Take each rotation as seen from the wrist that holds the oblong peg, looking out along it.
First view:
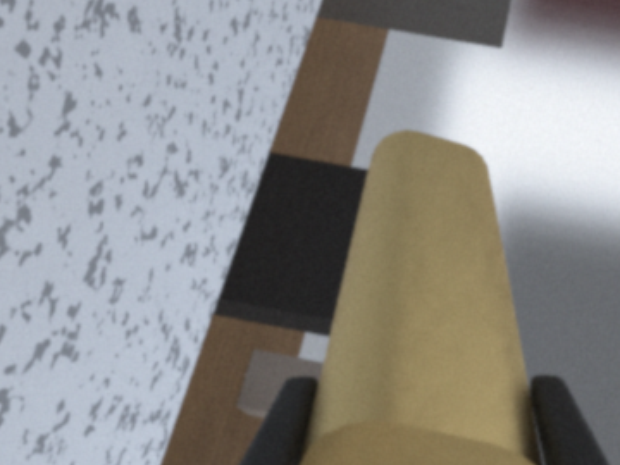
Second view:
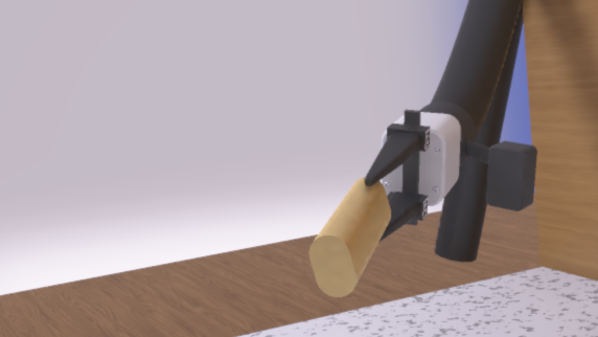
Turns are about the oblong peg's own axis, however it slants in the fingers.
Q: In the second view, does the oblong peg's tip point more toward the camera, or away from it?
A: toward
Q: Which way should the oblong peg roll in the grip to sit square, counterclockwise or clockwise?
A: counterclockwise
